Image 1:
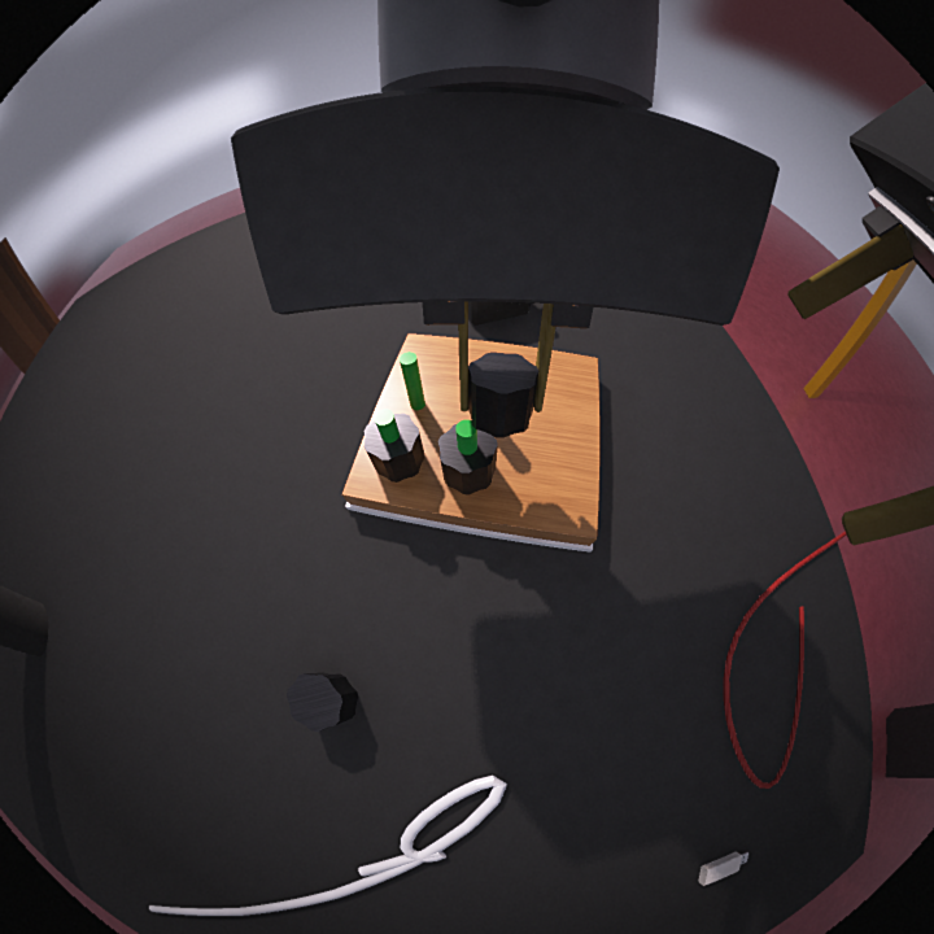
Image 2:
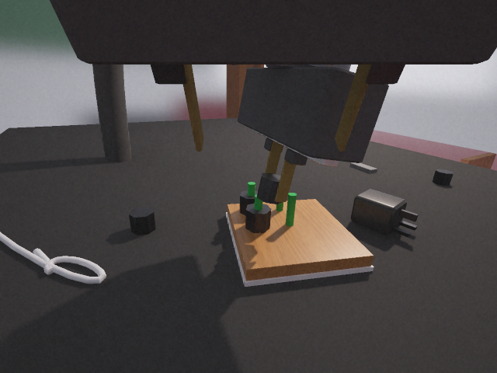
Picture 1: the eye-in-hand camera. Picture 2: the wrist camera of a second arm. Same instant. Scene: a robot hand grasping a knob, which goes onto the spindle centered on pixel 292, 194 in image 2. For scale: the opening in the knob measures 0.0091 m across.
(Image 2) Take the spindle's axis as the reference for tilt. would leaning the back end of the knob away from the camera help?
no
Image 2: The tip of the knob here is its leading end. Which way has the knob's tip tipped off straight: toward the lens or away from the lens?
Toward the lens, by 4°.
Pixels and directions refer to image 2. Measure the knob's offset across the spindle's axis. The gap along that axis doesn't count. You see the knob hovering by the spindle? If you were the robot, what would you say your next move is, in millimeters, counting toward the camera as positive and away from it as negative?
-21.8 mm
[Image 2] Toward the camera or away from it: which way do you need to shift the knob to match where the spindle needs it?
Away
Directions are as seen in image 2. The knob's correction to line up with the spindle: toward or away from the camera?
Away
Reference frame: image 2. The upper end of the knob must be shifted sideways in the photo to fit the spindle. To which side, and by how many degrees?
Left, 9°
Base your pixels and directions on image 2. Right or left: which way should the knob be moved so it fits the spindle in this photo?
right
